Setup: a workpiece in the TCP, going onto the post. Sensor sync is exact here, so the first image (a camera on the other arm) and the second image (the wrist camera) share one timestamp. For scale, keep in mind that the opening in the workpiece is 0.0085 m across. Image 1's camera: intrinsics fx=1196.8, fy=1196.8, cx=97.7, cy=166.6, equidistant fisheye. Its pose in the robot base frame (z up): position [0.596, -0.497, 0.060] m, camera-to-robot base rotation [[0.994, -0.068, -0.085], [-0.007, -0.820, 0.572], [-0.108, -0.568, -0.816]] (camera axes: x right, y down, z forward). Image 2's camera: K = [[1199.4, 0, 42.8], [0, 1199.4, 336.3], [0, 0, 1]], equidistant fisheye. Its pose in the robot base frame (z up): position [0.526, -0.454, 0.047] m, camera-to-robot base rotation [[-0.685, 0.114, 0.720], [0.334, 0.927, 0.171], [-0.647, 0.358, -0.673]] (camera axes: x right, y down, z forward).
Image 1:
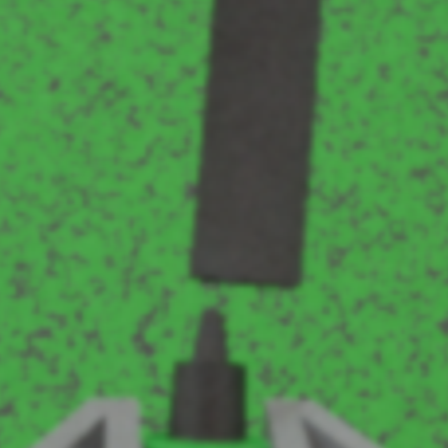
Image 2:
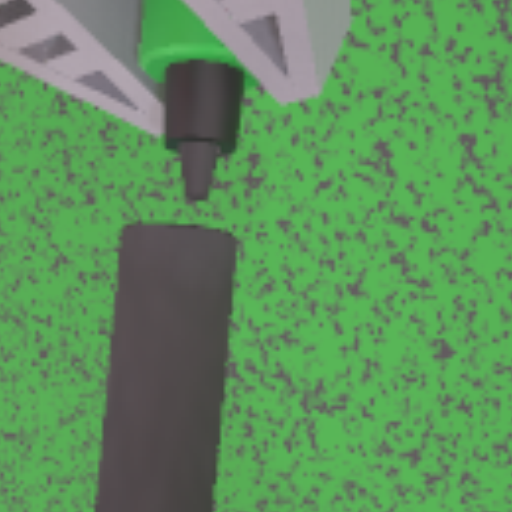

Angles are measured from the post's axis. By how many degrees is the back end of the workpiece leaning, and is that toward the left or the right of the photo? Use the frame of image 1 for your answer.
3°, toward the right.
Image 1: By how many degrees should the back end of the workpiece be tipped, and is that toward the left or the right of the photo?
3°, toward the left.
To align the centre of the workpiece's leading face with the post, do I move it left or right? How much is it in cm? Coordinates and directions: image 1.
left, 0.3 cm
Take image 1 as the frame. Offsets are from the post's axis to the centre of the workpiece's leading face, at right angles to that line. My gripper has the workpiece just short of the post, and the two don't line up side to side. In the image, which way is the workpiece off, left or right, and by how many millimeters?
Right, 3 mm
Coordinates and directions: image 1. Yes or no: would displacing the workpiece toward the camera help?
Yes
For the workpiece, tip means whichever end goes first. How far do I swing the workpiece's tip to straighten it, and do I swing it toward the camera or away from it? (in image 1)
3°, away from the camera
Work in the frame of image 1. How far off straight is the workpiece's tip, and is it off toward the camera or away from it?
3°, toward the camera
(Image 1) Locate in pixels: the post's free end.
(212, 311)
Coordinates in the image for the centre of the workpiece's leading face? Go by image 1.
(244, 284)
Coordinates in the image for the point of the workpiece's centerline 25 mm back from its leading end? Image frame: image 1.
(264, 39)
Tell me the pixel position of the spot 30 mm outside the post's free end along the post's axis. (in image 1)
(223, 10)
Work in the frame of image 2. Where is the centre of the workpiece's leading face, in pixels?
(179, 231)
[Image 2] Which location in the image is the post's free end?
(196, 197)
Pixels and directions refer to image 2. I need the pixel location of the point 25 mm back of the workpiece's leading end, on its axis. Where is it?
(156, 486)
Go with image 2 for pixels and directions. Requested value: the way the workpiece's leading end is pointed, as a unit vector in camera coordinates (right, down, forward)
[0.09, -1.00, 0.03]
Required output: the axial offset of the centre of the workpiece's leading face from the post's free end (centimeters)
0.3 cm
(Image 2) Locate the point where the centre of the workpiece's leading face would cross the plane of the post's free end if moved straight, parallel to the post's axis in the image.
(181, 203)
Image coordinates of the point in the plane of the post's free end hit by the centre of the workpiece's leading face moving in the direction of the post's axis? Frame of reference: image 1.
(243, 312)
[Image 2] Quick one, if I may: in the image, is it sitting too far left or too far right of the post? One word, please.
left
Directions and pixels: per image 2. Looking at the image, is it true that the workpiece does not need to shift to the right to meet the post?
No
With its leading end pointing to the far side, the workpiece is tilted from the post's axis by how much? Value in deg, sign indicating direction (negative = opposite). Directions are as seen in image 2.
-4
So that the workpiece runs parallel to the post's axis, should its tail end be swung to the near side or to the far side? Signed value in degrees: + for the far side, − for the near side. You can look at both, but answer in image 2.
-4
